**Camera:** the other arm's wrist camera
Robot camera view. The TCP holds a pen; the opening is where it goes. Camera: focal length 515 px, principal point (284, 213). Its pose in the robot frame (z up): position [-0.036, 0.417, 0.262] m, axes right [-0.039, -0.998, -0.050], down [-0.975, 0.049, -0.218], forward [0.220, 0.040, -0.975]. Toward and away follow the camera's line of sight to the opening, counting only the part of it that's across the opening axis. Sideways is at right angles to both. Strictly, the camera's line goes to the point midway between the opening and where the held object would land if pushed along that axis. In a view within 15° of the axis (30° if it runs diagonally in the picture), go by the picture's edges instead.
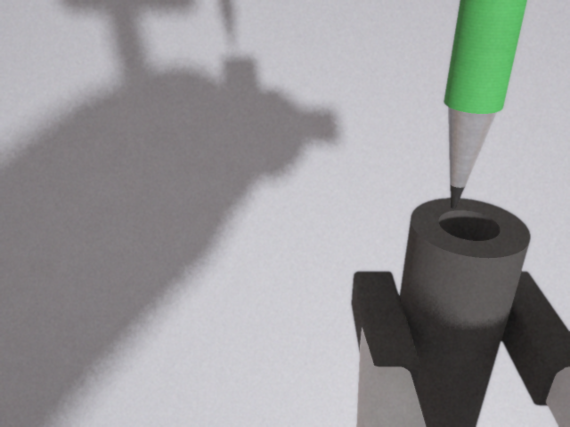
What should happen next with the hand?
Shift the pen 2.5 mm right. Then guide it straight in.
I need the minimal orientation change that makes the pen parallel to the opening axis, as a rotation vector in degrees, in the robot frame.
[0, 0, 0]
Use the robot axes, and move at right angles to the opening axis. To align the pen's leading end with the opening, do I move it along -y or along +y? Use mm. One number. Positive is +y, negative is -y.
-2.2
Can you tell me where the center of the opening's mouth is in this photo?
(468, 224)
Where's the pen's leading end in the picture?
(453, 207)
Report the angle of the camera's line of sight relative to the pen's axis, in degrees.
62 degrees
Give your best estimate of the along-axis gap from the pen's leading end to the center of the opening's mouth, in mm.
2.1 mm
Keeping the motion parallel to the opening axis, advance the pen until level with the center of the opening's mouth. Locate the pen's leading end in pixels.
(450, 220)
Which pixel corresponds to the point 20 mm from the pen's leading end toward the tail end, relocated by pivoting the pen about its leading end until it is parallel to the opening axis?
(480, 66)
